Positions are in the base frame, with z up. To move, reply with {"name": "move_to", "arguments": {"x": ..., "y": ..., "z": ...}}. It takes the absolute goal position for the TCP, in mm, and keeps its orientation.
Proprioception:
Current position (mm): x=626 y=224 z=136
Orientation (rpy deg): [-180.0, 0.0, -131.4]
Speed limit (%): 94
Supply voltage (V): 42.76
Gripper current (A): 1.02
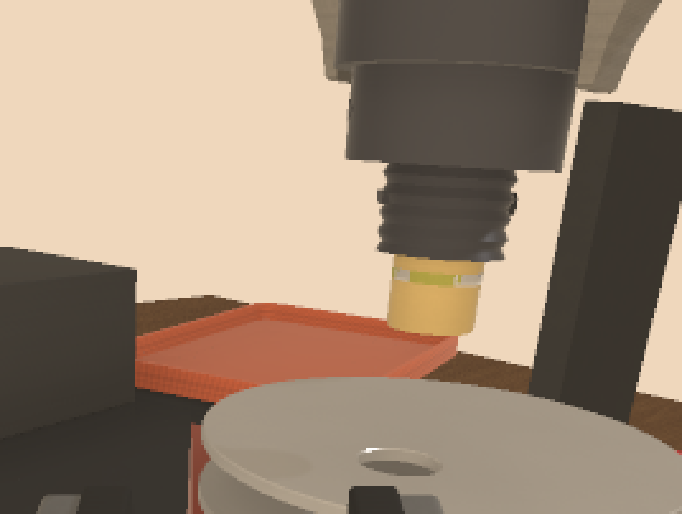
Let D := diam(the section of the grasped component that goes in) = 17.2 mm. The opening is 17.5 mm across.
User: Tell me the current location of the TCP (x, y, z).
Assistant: x=626 y=224 z=136
